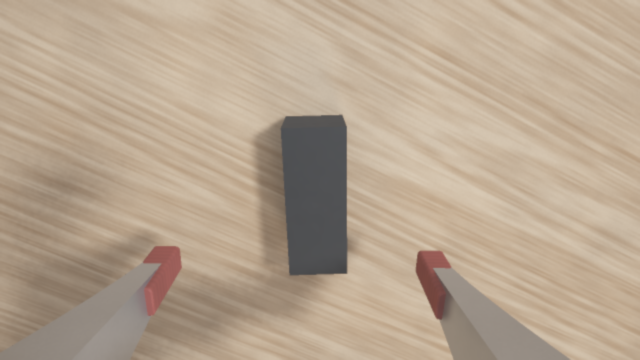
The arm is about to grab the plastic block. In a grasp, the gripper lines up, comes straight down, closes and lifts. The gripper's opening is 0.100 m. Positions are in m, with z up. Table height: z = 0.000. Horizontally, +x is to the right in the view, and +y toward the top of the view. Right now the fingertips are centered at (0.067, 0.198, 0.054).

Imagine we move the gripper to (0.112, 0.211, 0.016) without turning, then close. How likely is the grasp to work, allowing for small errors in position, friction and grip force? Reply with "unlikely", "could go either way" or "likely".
could go either way

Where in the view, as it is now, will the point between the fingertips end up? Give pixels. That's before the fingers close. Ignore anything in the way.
(389, 197)

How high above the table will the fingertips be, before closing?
0.016 m
